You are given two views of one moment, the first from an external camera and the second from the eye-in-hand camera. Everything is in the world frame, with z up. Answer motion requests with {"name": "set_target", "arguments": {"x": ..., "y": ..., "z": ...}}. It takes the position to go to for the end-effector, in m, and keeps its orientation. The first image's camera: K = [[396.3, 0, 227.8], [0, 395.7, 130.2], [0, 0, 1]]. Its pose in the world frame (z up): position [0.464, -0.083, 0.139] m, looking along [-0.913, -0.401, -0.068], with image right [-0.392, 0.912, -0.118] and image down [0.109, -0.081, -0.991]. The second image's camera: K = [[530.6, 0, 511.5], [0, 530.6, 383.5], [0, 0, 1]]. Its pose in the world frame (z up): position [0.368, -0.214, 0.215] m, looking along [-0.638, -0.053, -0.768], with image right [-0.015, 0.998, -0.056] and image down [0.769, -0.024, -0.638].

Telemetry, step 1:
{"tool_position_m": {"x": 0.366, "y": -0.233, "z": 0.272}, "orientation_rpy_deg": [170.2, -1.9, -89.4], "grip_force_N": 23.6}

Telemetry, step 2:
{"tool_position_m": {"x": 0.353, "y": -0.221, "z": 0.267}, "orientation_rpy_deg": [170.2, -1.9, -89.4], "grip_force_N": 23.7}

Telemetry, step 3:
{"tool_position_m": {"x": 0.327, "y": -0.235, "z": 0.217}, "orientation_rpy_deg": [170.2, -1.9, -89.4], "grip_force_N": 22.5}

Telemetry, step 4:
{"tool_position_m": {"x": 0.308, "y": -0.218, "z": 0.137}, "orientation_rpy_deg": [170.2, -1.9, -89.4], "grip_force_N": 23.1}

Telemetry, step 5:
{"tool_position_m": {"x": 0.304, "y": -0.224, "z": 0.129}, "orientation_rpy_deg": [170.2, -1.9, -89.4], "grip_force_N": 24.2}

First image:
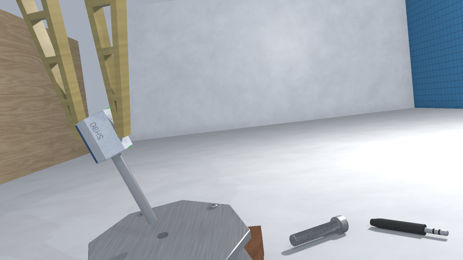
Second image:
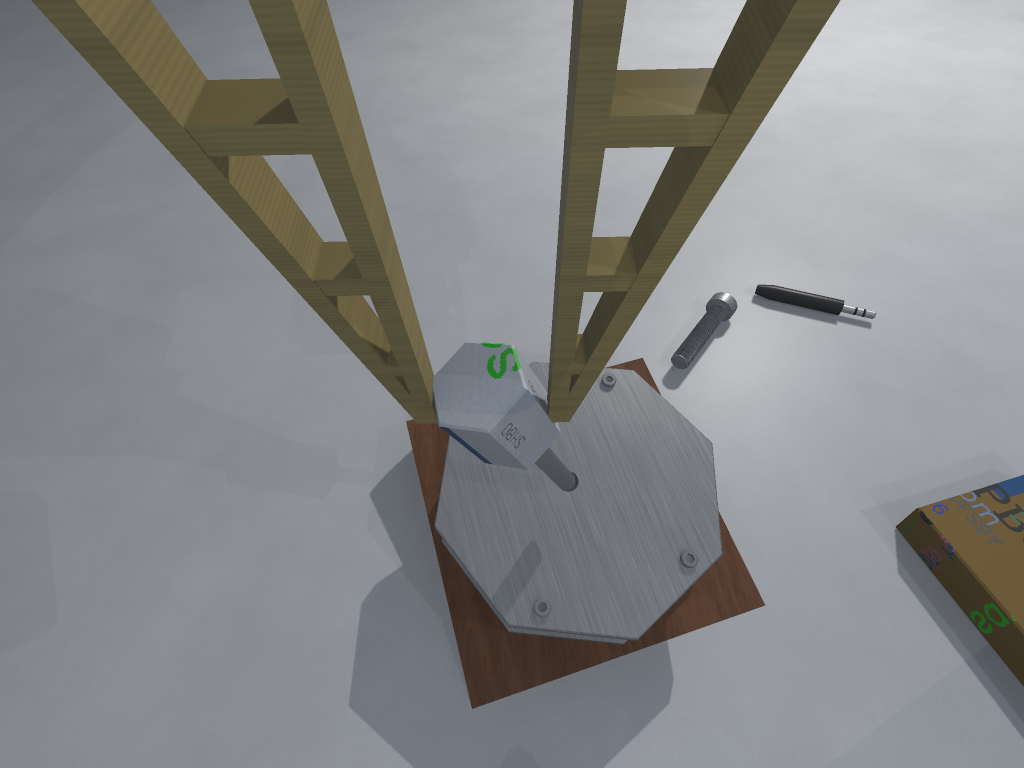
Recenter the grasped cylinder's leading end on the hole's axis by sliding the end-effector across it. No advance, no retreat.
{"name": "set_target", "arguments": {"x": 0.301, "y": -0.222, "z": 0.130}}
